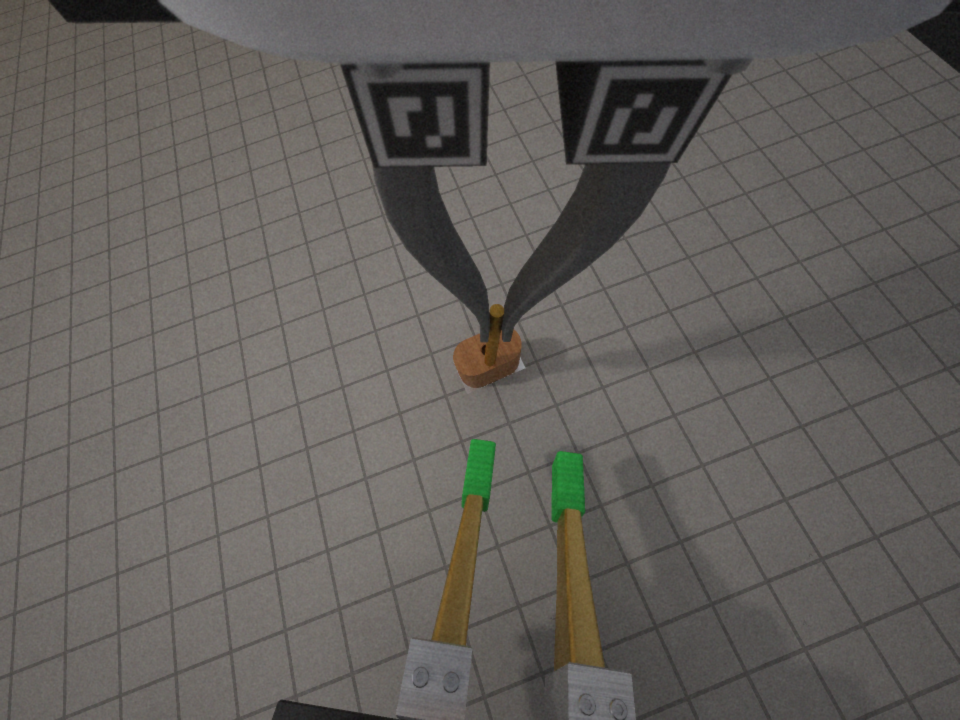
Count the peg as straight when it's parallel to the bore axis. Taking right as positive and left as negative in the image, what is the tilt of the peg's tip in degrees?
-5°
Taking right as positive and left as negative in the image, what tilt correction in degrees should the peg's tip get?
5°
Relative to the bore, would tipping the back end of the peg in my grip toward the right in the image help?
No
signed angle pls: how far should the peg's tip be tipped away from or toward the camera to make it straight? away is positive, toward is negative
+4°
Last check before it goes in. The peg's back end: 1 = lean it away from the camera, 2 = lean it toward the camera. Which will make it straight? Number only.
2
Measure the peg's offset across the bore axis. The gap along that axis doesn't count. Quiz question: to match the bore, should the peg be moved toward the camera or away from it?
Away from it
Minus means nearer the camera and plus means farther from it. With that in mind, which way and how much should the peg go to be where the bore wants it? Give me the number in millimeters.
+6.9 mm
